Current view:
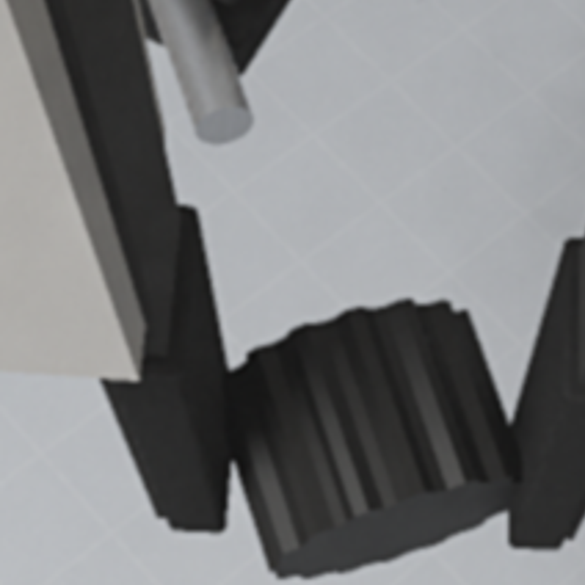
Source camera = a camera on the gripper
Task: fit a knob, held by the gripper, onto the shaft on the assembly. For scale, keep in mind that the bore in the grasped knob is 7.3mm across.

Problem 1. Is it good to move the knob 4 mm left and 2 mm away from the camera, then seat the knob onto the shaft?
No. Swing the knob's back end 4° towards the camera, pivoting on its leading end. Then make that move, and guide it straight on.
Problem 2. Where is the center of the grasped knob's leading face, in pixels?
(344, 361)
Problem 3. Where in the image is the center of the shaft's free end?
(224, 126)
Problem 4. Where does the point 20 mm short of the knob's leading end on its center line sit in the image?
(402, 530)
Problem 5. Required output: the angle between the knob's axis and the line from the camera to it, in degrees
71°
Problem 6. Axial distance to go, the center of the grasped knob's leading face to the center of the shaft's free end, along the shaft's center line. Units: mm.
33 mm
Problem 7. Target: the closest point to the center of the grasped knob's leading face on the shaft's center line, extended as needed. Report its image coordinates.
(314, 377)
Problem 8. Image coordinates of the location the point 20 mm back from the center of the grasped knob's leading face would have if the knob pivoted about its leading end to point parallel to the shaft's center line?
(404, 526)
